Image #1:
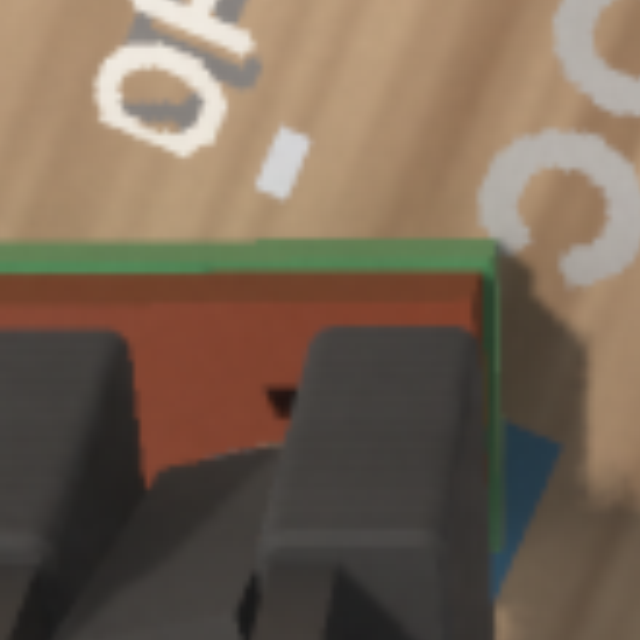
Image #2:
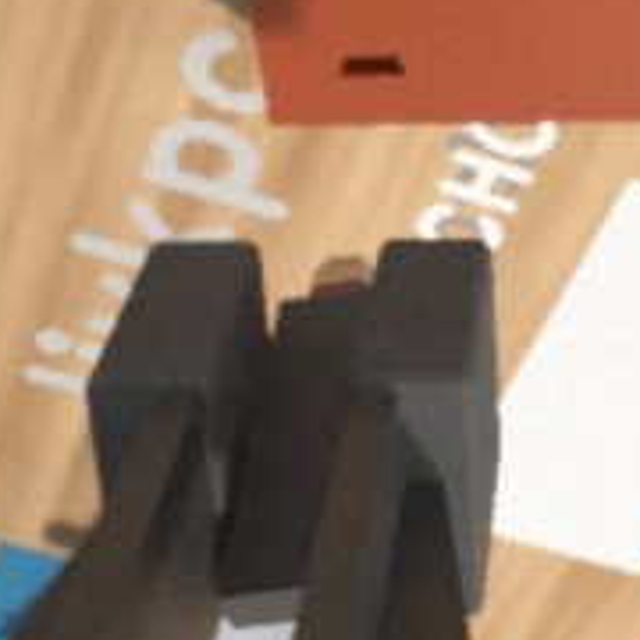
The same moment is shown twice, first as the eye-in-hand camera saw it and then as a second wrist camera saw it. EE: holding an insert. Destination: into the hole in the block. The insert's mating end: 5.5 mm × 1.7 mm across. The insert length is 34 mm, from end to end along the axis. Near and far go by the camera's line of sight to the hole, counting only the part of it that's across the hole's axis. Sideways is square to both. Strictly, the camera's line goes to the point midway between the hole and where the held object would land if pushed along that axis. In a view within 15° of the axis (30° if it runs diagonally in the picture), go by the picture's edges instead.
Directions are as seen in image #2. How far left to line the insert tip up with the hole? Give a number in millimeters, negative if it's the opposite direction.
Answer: 0.7
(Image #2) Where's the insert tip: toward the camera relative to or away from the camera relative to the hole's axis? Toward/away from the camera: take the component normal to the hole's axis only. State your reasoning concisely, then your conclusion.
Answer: Image #2: tip at (345, 261), hole at (371, 66)
Image #1: tip at (260, 455), hole at (313, 403)
Let g be the gap along the axis, d the offset away from image #2's camera, and s the offset to the right in image #2
s ≈ 0.7 mm
In image #2 it looks 15.6 mm out along the axis: 0.58 g + 0.82 d = 15.6
In image #1 it looks 3.7 mm out along the axis: 0.31 g - 0.93 d + 0.19 s = 3.7
Solving: g = 22.0 mm, d = 3.5 mm
So: Away
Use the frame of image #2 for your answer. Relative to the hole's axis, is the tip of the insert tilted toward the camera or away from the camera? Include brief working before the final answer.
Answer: Tip at (345, 261)
30 mm back along its center line: (293, 556)
If it were straight, that would be at (294, 543)
The difference has a component of 12.5 px away from the camera
At about 9.97 px/mm, that's 12.5 / 9.97 = 1.3 mm
Its tail end leans asin(1.3 / 30) = 2° that way, so its tip points toward the camera
So: Toward
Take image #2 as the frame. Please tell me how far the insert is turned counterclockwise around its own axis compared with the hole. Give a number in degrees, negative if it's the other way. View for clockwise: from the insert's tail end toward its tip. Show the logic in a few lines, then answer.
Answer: Across its tip, its midline runs from (324, 264) to (365, 257)
Matched to the hole, that would run from (323, 261) to (366, 261)
So it's rolled about 11° counterclockwise
So: 11
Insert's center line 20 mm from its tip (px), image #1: (201, 567)
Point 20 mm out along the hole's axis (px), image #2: (345, 209)
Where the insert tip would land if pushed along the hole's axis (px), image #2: (373, 101)
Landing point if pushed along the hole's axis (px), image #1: (313, 344)
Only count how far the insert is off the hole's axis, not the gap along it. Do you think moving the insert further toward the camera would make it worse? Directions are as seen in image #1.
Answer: Yes
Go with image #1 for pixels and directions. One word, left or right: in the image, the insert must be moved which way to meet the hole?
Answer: right
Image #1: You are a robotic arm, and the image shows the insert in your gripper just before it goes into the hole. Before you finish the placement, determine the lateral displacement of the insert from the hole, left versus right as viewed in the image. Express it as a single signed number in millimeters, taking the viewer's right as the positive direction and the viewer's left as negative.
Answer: -1.5 mm
